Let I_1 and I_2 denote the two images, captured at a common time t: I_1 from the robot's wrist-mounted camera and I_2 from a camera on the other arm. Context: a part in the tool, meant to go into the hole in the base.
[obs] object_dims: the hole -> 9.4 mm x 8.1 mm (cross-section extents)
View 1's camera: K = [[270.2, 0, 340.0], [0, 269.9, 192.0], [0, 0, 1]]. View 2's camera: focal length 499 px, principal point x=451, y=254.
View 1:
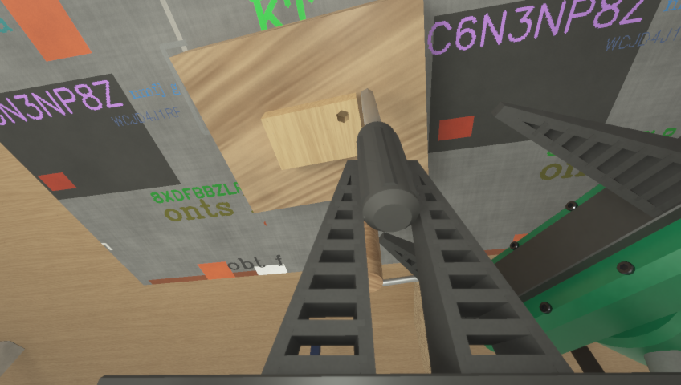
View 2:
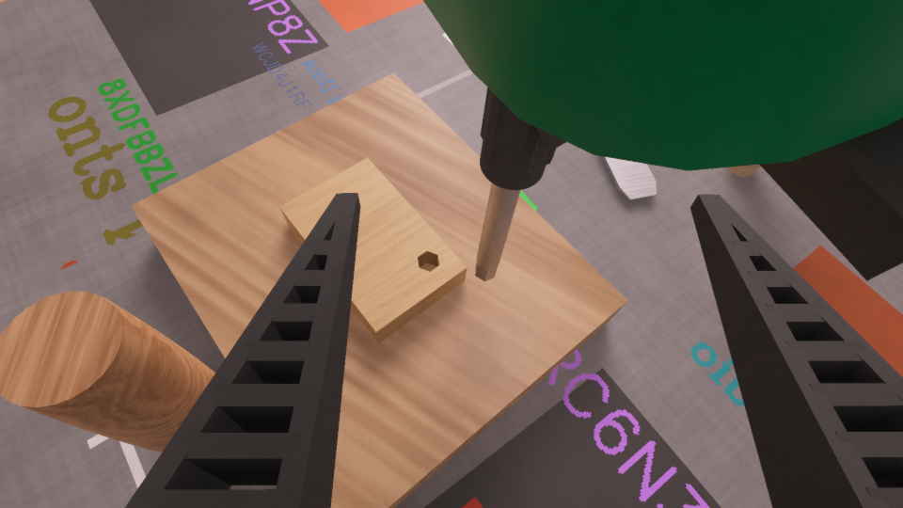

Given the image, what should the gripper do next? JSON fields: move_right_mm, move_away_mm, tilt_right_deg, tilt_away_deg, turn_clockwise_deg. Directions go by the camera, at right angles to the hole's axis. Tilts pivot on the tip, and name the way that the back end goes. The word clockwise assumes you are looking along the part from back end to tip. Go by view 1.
{"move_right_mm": -17.0, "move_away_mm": 14.6, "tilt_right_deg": 0, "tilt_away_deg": 0, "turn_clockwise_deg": -13}
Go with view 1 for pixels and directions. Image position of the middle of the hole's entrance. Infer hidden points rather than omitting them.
x=342, y=116
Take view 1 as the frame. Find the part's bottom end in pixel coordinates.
x=366, y=94
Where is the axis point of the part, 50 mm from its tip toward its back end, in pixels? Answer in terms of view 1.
x=373, y=126
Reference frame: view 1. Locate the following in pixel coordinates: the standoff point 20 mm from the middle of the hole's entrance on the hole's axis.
x=342, y=128
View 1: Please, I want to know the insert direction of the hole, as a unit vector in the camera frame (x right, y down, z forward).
[0.01, -0.60, 0.80]
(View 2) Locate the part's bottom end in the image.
x=484, y=272
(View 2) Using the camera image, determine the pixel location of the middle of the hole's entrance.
x=428, y=261
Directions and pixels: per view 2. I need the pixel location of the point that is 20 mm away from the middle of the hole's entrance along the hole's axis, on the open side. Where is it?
x=429, y=235
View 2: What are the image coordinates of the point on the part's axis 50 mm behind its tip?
x=504, y=195
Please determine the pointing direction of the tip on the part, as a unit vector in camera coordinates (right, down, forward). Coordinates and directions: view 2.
[-0.05, 0.48, 0.88]
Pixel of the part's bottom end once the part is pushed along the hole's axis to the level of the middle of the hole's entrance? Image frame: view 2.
x=483, y=277
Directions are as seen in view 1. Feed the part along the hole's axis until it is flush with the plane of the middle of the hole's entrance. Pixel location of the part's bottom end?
x=366, y=92
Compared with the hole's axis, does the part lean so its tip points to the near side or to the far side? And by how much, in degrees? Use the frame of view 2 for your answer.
0°
